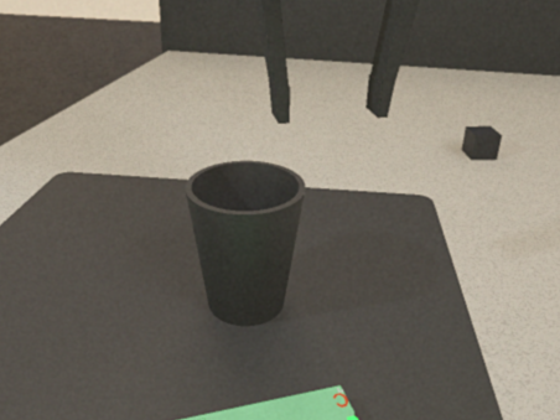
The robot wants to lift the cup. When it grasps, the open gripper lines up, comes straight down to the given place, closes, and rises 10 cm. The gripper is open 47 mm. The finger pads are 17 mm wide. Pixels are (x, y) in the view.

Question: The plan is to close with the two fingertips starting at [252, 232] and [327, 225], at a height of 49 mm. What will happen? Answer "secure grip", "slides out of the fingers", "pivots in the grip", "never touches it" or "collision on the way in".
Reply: secure grip
